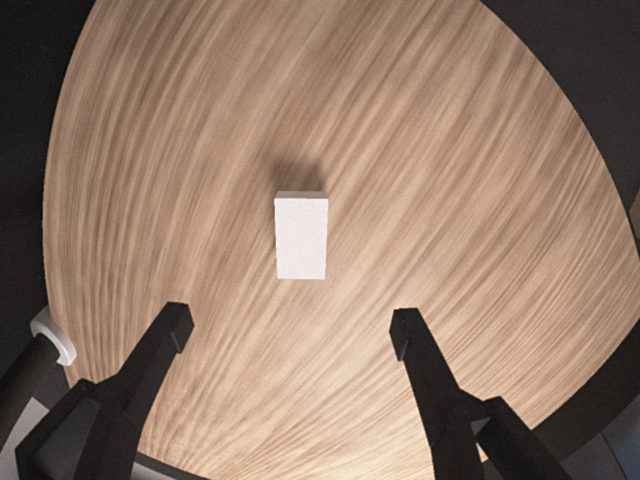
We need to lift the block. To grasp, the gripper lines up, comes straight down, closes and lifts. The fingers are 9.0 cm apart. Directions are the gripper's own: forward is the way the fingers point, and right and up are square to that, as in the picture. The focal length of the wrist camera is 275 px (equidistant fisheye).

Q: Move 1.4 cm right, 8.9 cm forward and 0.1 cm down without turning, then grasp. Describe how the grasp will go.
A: It's held firmly, and lifts cleanly.

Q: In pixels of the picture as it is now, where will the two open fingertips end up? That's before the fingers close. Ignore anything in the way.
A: [255, 237] and [379, 239]
